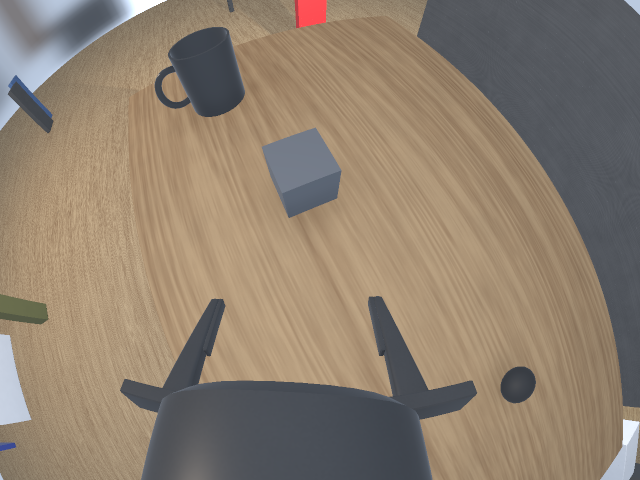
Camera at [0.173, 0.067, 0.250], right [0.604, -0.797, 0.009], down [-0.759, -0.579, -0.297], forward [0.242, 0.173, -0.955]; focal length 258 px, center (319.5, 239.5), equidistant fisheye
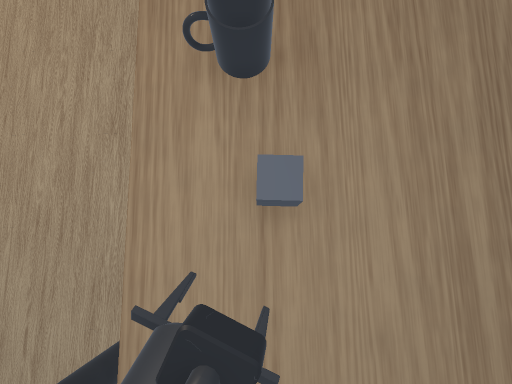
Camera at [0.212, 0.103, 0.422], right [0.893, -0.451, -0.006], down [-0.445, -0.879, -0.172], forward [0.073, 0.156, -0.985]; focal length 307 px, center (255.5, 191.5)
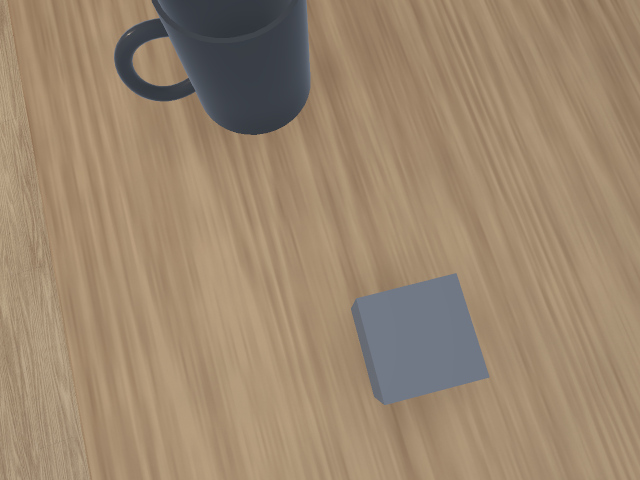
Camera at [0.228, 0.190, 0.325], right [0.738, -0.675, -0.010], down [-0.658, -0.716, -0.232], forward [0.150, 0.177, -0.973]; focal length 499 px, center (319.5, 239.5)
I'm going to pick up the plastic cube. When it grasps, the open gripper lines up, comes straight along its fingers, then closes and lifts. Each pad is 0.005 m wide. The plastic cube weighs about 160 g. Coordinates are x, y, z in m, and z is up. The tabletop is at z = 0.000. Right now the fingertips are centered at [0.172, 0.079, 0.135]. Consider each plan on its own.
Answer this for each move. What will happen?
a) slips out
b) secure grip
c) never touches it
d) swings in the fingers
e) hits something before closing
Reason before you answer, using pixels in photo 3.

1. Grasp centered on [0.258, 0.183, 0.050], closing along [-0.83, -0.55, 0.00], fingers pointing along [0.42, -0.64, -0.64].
Open fingertips: [360, 392] and [386, 272]
Their height above the table: 0.050 m
Way in: clear.
The fingers overlap it by 0.013 m from their tips.
They meet a corner or a slope.
That's too steep for friction to hold.
Answer: a

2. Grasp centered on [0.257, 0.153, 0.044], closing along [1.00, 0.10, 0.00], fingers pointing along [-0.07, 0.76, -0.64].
Open fingertips: [370, 422] and [447, 329]
Their height above the table: 0.044 m
Way in: a finger hits the plastic cube at [479, 349].
Answer: e
